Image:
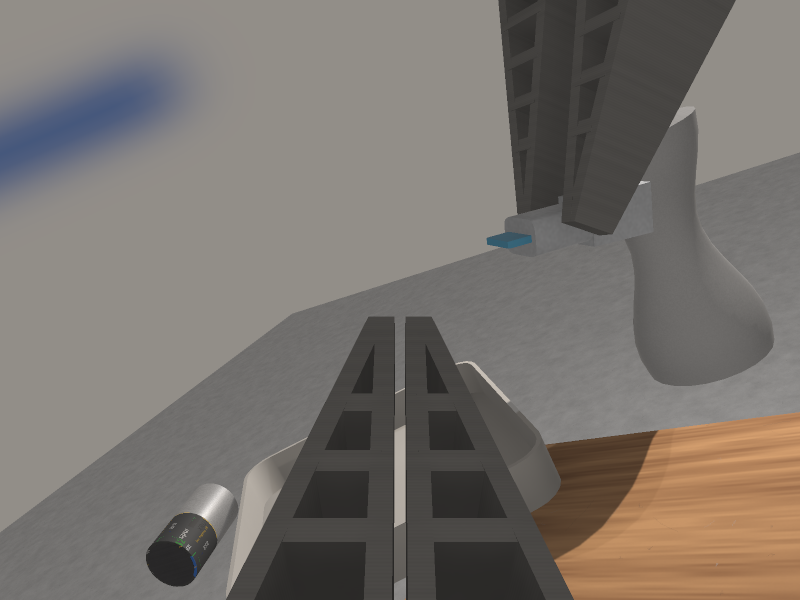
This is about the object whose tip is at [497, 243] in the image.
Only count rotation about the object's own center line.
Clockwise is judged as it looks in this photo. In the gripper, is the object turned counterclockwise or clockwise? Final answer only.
Clockwise
